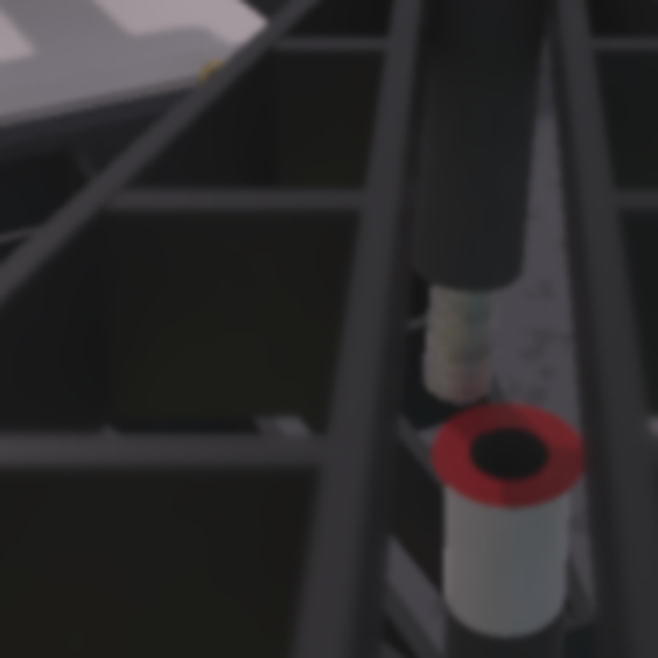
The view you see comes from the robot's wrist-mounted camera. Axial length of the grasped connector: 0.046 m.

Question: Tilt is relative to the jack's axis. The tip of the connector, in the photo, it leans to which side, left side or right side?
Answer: left
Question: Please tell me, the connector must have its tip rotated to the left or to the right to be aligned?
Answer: To the right.
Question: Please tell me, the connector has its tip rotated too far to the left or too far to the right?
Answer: Too far to the left.
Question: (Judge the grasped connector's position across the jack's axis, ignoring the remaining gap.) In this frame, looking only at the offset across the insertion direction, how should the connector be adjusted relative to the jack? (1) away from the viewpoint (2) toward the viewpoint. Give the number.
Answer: 2
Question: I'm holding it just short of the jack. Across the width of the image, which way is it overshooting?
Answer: To the left.
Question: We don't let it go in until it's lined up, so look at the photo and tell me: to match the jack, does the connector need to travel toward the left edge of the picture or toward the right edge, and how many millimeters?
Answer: Toward the right edge, 4 mm
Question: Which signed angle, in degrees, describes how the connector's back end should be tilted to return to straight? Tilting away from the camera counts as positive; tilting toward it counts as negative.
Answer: -3°
